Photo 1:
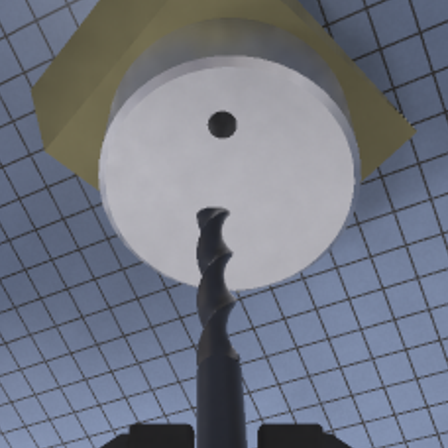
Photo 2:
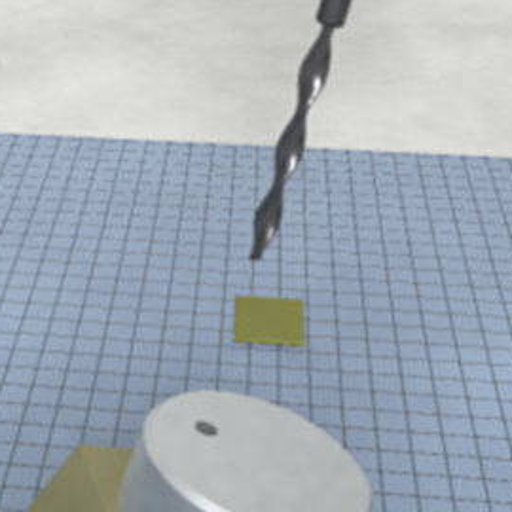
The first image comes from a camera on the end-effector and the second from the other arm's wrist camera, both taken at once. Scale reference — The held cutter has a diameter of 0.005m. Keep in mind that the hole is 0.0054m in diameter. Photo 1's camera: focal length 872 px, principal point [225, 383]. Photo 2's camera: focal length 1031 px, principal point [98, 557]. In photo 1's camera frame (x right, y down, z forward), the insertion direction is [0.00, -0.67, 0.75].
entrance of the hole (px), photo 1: [222, 125]
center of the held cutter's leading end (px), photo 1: [213, 213]
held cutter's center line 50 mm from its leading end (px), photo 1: [221, 430]
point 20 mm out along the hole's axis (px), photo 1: [222, 179]
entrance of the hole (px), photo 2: [206, 428]
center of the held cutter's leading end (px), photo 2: [255, 257]
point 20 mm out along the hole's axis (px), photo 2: [241, 346]
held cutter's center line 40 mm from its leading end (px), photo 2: [329, 23]
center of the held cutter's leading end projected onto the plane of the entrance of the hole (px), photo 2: [187, 421]
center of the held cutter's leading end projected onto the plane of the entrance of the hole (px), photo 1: [215, 104]
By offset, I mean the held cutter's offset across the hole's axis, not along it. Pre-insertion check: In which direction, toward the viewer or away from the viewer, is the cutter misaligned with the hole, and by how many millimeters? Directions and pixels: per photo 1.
Toward the viewer, 3.9 mm
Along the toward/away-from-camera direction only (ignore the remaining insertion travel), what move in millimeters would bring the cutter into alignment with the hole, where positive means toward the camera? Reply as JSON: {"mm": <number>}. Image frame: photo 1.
{"mm": -3.9}
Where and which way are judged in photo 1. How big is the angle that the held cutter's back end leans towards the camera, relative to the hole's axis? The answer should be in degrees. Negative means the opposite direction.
5.6
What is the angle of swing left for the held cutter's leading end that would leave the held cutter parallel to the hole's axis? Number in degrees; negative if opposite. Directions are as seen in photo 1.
-1.5
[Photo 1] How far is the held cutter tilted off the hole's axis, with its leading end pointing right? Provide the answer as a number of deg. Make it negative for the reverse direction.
-1.5
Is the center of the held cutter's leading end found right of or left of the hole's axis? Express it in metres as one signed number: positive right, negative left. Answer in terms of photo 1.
-0.0013
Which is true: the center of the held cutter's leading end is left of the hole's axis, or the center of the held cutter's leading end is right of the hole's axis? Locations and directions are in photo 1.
left
